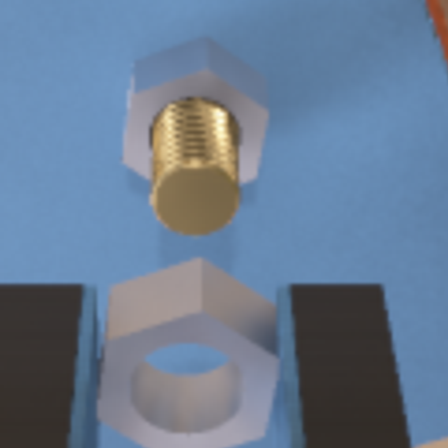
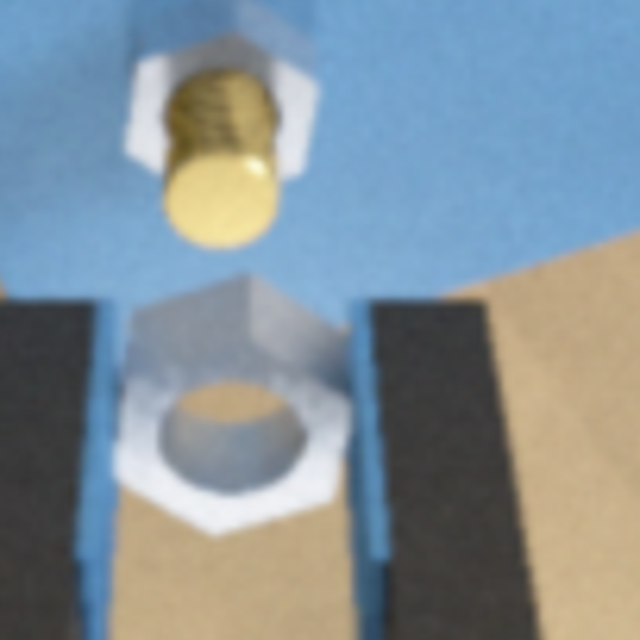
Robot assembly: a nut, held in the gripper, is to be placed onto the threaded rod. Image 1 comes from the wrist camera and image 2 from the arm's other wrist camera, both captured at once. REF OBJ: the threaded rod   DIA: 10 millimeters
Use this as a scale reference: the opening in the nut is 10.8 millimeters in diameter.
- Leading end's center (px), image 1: (187, 332)
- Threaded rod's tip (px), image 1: (195, 201)
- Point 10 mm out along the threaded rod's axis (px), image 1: (196, 254)
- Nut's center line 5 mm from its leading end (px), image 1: (187, 365)
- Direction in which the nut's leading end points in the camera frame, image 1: [0.00, -0.52, 0.85]
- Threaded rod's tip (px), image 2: (220, 202)
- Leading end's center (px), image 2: (231, 367)
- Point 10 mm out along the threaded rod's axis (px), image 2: (220, 271)
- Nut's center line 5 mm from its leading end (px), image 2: (231, 410)
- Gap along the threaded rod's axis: 22.7 mm
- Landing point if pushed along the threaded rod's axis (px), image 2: (231, 200)
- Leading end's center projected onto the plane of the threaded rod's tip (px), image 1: (187, 202)

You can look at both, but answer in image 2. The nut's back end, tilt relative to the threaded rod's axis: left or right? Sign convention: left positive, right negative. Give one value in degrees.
0

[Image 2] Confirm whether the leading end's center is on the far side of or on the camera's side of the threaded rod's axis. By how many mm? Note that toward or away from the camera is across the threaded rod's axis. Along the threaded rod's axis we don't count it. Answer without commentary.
0.2 mm to the camera's side

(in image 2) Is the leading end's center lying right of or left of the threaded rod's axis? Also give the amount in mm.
0.9 mm right
